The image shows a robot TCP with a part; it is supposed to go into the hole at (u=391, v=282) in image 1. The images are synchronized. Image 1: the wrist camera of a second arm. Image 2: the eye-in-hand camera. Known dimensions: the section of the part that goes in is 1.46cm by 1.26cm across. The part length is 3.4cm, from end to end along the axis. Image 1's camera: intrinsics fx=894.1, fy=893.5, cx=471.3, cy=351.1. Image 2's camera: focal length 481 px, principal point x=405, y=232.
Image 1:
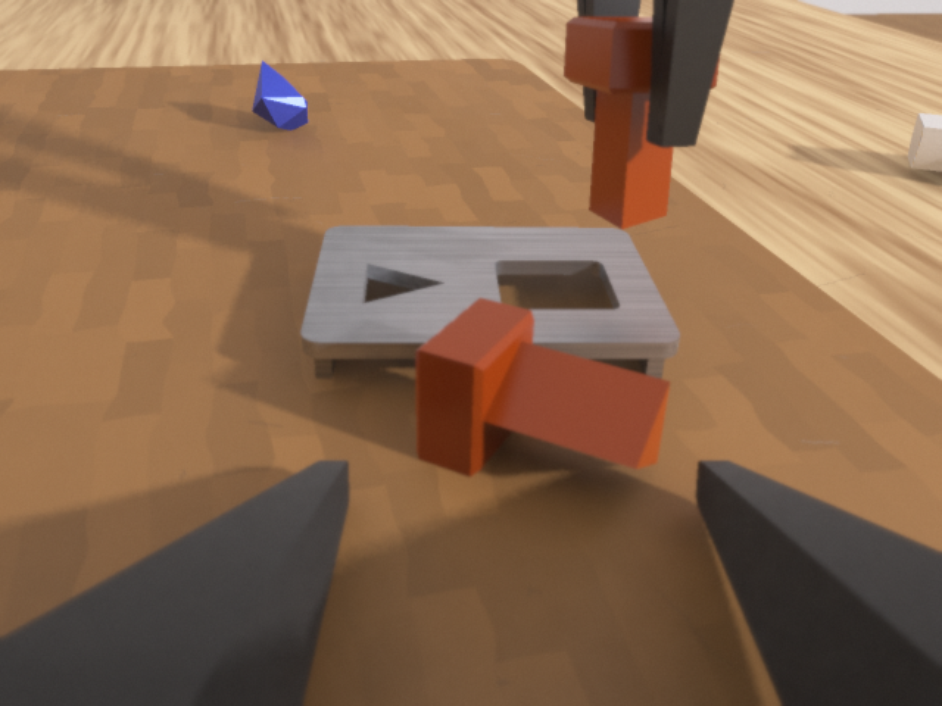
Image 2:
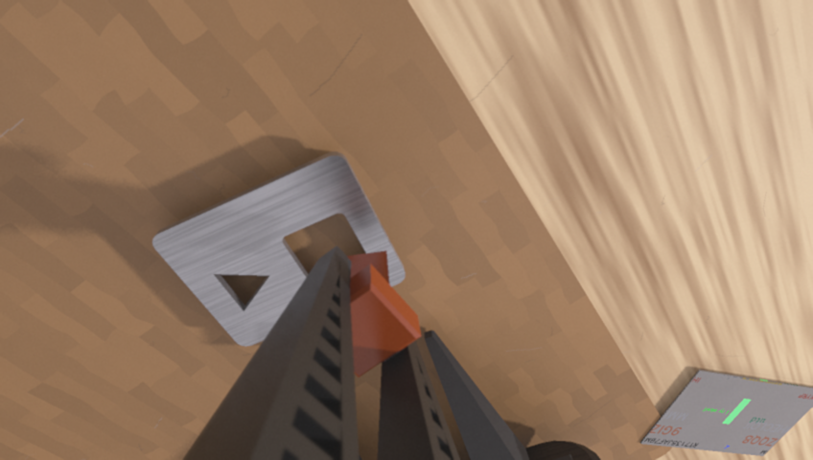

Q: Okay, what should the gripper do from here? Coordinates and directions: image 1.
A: Swing the part's tail end 7° toward the viewer, pivoting on its tip. Turn it 13° clockwise, as seen from its tail end. Move the part 43.3 mm to the left and 2.4 mm toward the viewer. Then slide it straight in.
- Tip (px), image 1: x=625, y=218
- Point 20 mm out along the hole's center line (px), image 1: x=390, y=182
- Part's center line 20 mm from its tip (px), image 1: x=634, y=107
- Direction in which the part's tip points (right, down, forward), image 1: [-0.01, 0.92, 0.39]
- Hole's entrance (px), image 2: x=242, y=287
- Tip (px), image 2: x=364, y=266
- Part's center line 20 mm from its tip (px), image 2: x=364, y=301
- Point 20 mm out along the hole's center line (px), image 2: x=231, y=327
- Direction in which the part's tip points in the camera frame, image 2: [-0.07, -0.41, 0.91]
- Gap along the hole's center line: 14.4 mm
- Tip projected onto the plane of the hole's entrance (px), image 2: x=362, y=241
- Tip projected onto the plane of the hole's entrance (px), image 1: x=617, y=288
